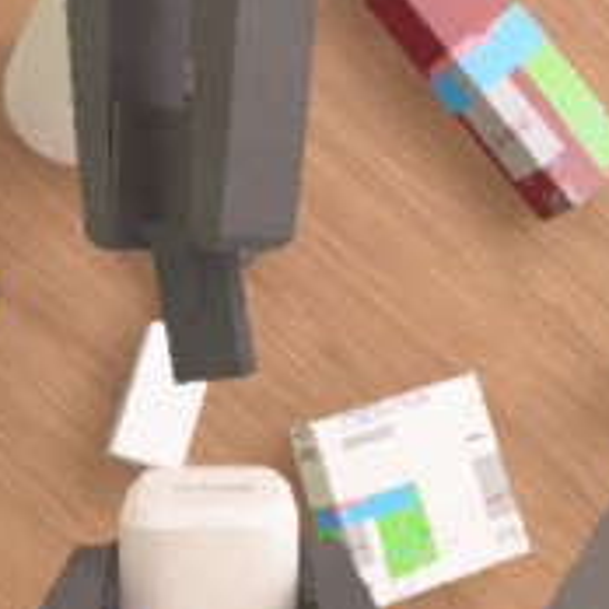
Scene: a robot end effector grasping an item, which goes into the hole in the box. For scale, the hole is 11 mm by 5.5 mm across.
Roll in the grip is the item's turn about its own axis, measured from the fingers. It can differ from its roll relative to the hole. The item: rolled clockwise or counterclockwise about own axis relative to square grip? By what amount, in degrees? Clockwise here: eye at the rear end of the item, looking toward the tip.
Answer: Counterclockwise, 16°

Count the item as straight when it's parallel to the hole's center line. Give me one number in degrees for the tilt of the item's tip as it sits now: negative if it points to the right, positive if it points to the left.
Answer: -9°

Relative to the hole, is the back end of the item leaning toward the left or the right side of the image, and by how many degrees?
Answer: Toward the left side, 9 degrees

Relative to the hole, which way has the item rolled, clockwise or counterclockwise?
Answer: Clockwise

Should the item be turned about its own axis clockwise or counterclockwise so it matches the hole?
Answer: Counterclockwise

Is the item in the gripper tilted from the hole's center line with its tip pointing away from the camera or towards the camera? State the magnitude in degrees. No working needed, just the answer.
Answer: 0°

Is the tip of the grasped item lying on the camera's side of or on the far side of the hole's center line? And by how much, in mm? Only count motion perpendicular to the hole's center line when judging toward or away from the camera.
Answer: Can't tell exactly from this view: somewhere between 13.0 mm to the camera's side and 2.0 mm to the camera's side. A closer look or another angle would help.

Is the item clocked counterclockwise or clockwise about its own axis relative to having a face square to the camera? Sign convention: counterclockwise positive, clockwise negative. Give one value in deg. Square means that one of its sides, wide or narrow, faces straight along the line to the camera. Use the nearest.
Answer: -26

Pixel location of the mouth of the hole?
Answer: (213, 488)

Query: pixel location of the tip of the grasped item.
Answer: (215, 378)

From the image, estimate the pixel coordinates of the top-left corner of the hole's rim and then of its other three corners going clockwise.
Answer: (174, 485), (251, 483), (253, 491), (173, 492)

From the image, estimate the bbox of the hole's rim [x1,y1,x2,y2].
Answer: [173, 483, 253, 492]

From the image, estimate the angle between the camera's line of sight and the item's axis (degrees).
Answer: 84°

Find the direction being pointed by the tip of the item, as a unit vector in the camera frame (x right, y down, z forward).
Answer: [0.16, 0.99, 0.00]

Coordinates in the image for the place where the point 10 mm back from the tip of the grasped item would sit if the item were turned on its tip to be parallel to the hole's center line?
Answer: (215, 306)

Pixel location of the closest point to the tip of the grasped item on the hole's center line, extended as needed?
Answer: (213, 375)

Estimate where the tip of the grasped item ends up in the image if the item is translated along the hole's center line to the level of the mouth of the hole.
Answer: (215, 495)
